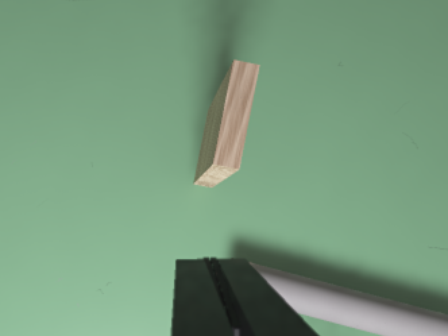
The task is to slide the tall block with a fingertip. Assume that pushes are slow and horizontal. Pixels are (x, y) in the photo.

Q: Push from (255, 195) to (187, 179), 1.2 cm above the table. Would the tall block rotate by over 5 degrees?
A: Yes

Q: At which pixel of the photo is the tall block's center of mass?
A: (220, 134)

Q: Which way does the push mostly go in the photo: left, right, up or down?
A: left
